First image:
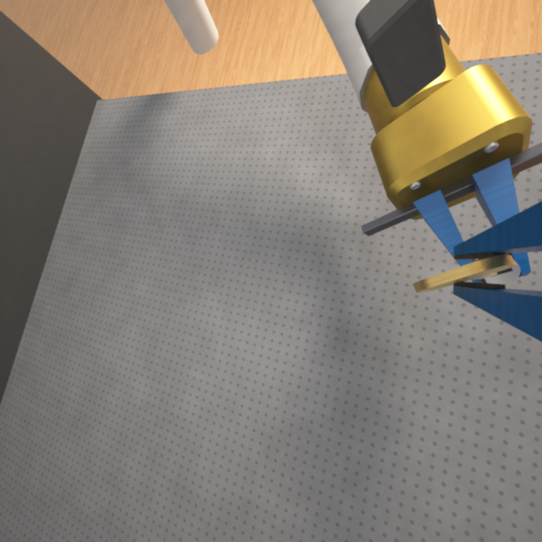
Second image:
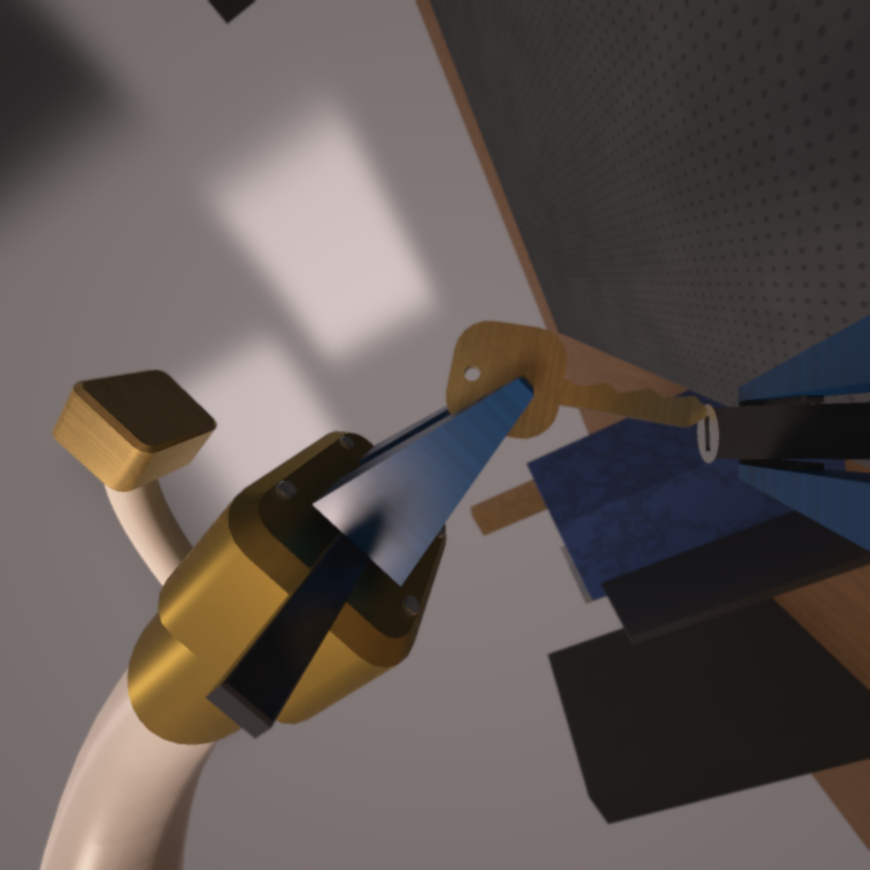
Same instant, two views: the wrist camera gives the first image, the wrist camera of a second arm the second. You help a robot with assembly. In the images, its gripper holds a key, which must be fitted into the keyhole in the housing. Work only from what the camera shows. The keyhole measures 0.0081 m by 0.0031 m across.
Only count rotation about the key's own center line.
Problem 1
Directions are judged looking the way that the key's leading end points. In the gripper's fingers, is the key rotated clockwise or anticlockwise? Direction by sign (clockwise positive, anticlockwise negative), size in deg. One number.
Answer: -23
